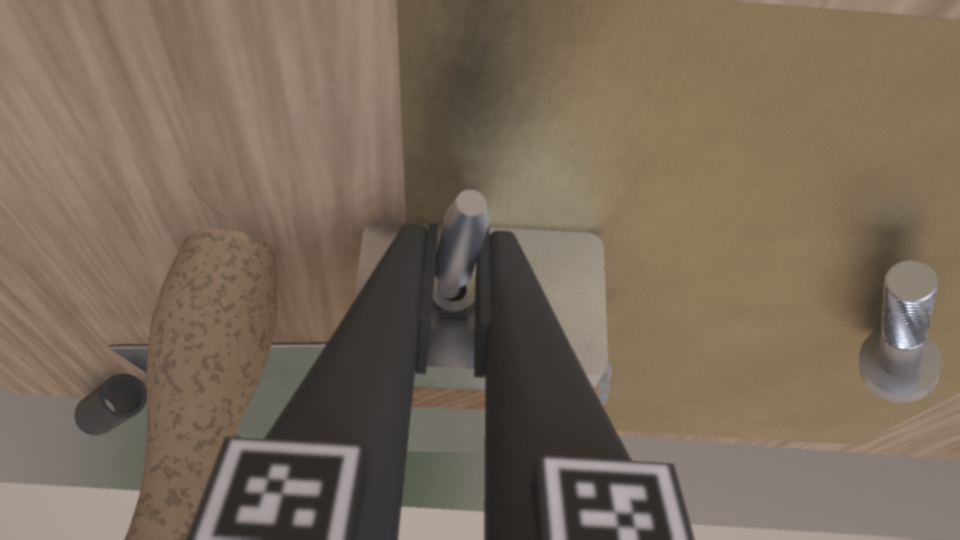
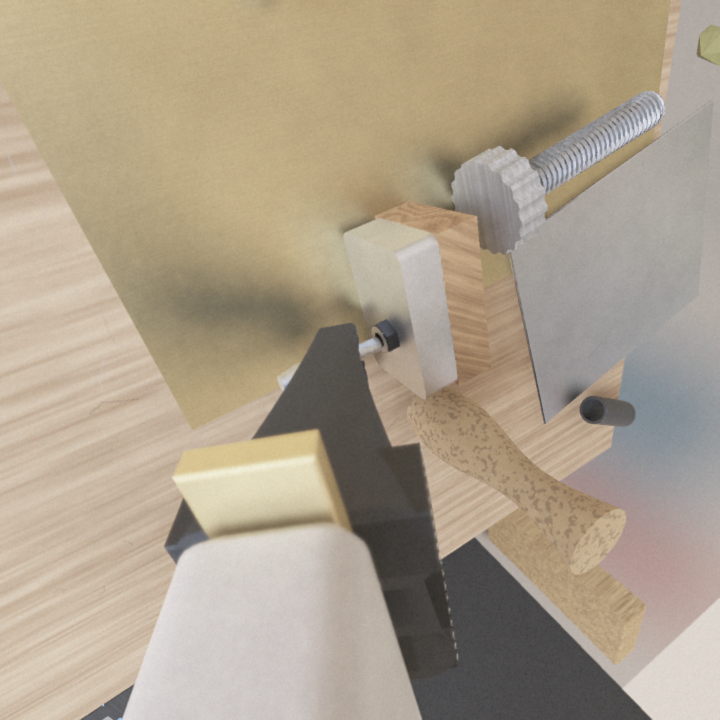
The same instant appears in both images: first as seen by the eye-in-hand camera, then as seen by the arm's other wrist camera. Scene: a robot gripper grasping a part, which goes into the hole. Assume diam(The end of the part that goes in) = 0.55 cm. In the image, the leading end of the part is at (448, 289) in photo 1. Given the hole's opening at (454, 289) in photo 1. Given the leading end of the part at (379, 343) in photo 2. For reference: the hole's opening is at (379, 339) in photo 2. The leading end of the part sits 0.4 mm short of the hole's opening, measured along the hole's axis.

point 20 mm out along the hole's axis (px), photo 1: (454, 250)
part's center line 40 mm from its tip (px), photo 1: (470, 206)
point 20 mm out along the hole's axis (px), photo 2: (334, 362)
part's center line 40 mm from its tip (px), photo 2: (284, 382)
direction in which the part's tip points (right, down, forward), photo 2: [0.85, -0.36, 0.37]
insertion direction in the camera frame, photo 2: [0.85, -0.44, 0.30]
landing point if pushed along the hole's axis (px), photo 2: (380, 342)
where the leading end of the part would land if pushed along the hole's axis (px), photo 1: (448, 289)
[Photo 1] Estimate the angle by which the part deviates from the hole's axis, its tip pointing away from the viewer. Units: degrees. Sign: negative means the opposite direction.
1.6
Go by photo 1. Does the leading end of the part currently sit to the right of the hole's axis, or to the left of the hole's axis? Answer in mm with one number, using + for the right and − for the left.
-1
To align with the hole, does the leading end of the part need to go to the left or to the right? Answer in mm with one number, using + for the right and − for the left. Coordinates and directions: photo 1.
1
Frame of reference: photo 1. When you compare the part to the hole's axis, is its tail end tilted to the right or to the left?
right
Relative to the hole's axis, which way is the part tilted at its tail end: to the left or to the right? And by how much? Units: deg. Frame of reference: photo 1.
right, 6.2 deg
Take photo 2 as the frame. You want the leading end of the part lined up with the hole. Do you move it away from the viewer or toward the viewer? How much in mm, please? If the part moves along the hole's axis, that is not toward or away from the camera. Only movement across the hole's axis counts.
toward, 1 mm
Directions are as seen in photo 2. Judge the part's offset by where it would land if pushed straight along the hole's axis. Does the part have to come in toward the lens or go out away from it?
in
